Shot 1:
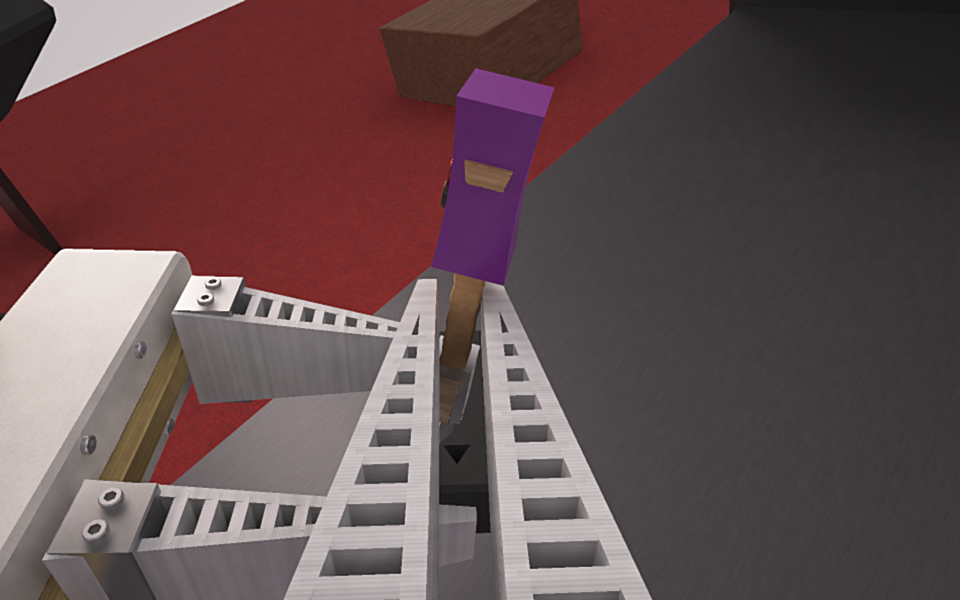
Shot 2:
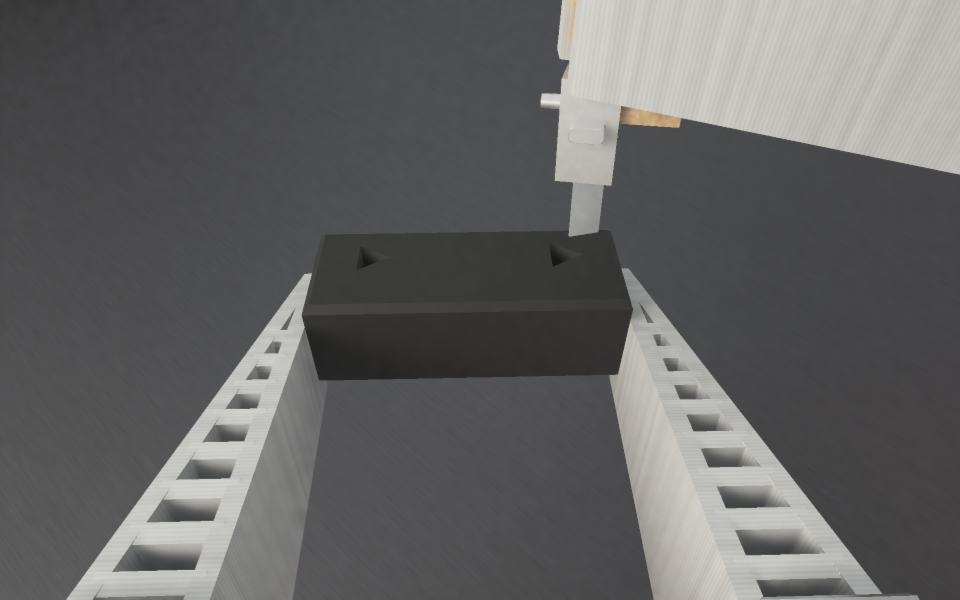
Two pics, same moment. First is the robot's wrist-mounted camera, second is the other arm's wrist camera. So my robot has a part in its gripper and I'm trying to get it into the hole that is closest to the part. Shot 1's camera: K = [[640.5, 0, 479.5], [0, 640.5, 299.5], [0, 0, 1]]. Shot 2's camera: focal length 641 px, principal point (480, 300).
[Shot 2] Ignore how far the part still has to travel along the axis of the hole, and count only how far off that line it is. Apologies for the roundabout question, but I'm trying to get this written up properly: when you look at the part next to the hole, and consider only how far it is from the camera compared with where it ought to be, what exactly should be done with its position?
Move it farther from the camera
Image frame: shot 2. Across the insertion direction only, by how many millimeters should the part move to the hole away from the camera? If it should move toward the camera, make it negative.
+3.6 mm
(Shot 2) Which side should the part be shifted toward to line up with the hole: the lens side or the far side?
the far side
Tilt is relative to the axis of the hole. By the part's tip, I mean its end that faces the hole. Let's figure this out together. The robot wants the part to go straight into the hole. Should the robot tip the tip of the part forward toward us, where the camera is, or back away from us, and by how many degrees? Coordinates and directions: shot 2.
Back away from us, 9 degrees.
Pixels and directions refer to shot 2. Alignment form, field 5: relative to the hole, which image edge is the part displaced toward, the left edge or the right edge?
Right edge
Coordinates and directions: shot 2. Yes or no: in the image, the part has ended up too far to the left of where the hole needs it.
No
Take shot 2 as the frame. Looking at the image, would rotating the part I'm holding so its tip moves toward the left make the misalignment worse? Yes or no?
No
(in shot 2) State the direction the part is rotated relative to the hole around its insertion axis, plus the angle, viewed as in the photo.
clockwise, 14°
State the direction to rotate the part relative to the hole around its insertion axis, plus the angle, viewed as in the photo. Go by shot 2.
counterclockwise, 14°
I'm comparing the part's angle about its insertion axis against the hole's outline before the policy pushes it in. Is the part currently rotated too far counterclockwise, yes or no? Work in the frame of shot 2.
No.
